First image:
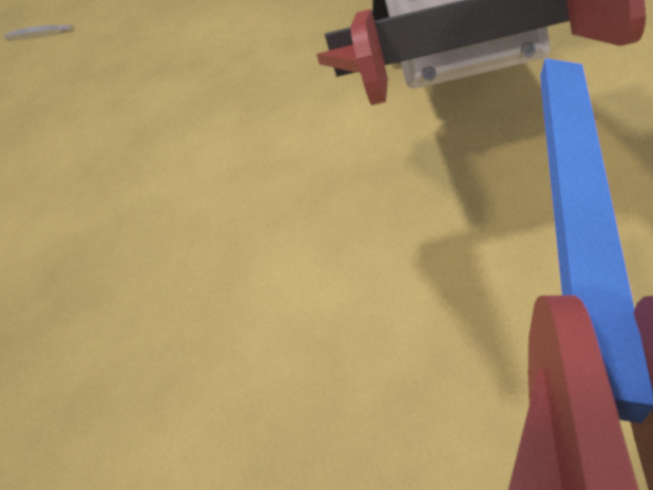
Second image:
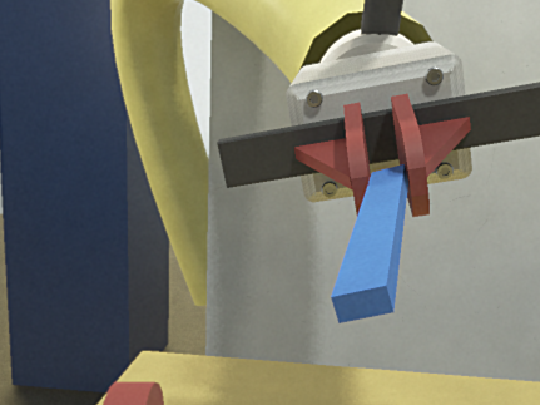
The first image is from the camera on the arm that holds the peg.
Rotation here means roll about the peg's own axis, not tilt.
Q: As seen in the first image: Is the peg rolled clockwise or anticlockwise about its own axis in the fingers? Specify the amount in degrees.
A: Clockwise, 7°
